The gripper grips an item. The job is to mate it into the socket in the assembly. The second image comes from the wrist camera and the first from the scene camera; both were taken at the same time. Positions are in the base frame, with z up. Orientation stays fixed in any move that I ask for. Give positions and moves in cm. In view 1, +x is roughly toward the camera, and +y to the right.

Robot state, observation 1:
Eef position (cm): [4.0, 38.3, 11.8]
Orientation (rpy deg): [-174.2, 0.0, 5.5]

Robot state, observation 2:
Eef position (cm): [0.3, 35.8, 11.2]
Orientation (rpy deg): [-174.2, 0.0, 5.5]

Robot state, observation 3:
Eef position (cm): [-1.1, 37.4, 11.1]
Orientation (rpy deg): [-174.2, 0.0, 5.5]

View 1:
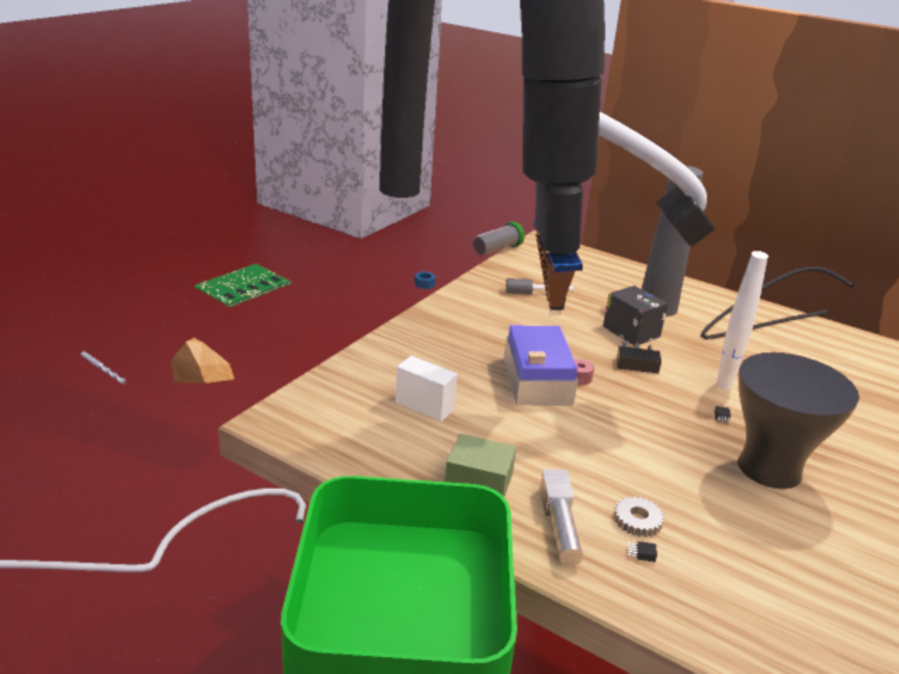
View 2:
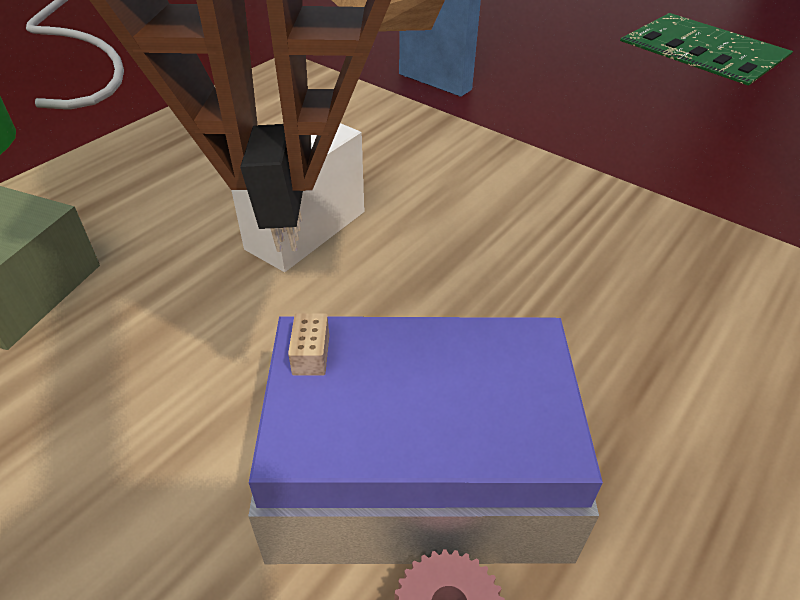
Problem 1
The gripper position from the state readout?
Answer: [-1.1, 37.4, 11.1]
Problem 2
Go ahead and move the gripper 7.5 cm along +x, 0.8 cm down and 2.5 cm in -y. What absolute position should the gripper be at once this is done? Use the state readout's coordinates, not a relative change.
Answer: [6.4, 34.9, 10.3]
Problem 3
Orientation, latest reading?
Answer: [-174.2, 0.0, 5.5]
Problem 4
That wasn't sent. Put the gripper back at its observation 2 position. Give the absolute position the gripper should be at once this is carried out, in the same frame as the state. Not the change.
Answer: [0.3, 35.8, 11.2]
